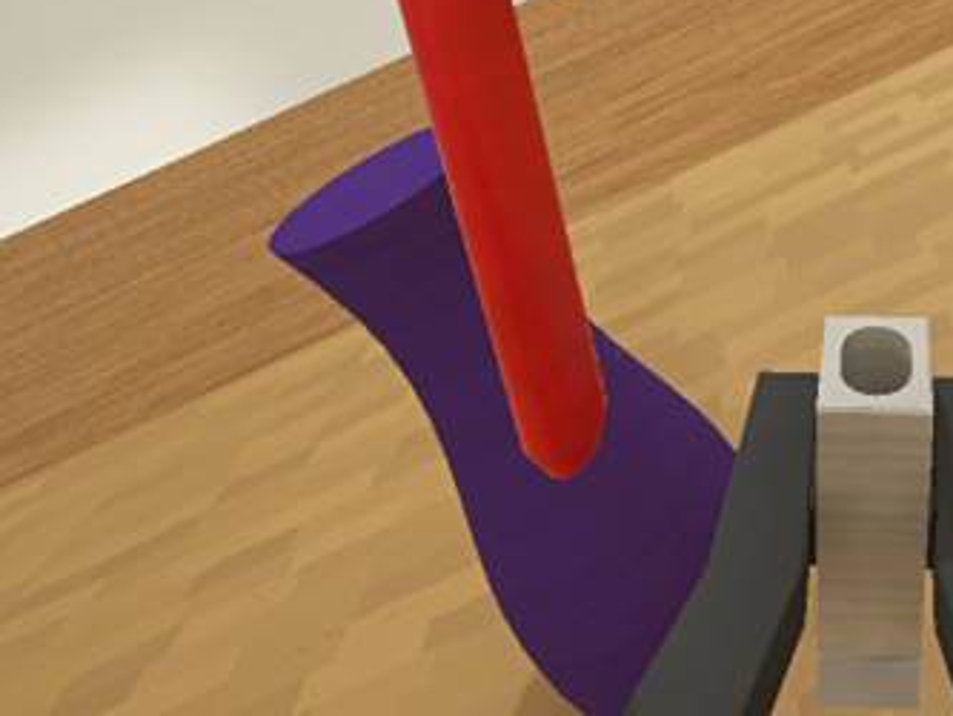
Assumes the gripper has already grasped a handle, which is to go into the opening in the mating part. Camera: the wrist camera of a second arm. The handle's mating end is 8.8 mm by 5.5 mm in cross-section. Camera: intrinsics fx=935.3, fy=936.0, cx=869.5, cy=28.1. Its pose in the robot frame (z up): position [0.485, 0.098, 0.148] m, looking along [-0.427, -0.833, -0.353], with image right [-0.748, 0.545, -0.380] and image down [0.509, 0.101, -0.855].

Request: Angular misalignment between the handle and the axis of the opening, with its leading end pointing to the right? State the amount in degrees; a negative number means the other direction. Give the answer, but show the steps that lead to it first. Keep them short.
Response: Leading end at [574, 456]
30 mm back along its center line: [501, 171]
If it were straight, that would be at [539, 169]
The difference has a component of 39.5 px to the left
At about 12.91 px/mm, that's 39.5 / 12.91 = 3.1 mm
Its back end leans asin(3.1 / 30) = 6° that way, so its leading end points to the right
So: 6

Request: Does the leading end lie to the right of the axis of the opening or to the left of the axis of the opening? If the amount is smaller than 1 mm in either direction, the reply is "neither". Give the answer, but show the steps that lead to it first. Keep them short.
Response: Leading end at [574, 456], opening at [876, 359]
Gap along the axis ≈ 2.9 mm
Pushed straight in, it lands at [577, 480]
Its miss has a component of 301.9 px to the left
Scale that way ≈ 9.92 px/mm
Offset = 301.9 / 9.92 = 30.4 mm
So: Left

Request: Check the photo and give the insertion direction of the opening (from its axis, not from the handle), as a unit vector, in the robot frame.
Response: [0.34, -0.21, -0.92]

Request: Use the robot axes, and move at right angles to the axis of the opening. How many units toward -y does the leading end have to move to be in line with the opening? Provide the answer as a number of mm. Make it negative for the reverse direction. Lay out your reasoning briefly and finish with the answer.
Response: Move to the right ≈ 30.4 mm, along [-0.82, 0.41, -0.40]
Move away from the viewer ≈ 12.5 mm, along [-0.45, -0.89, 0.03]
y: 30.4 × 0.41 + 12.5 × -0.89 = 1.3 mm
So: -1.3

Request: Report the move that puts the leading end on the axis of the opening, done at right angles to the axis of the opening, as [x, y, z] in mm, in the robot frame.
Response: [-30.8, 1.2, -11.6]

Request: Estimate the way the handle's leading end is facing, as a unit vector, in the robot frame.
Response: [0.26, -0.15, -0.95]

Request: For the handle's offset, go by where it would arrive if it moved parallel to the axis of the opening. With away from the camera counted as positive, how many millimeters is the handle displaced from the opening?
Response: -12.5 mm

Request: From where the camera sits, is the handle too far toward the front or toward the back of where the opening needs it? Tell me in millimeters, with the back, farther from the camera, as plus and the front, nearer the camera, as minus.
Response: -12.5 mm

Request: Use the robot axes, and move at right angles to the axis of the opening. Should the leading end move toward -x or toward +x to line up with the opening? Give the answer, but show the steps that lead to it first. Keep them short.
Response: Move to the right ≈ 30.4 mm, along [-0.82, 0.41, -0.40]
Move away from the viewer ≈ 12.5 mm, along [-0.45, -0.89, 0.03]
x: 30.4 × -0.82 + 12.5 × -0.45 = -30.6 mm
So: -x

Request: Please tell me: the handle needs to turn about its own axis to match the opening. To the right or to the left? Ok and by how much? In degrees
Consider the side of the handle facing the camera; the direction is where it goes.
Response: 17° right

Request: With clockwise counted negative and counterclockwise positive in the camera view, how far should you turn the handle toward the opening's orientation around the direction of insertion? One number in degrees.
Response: +17°
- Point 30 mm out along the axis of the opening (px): [882, 114]
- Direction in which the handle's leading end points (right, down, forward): [0.09, 0.93, 0.35]
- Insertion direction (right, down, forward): [-0.02, 0.94, 0.35]
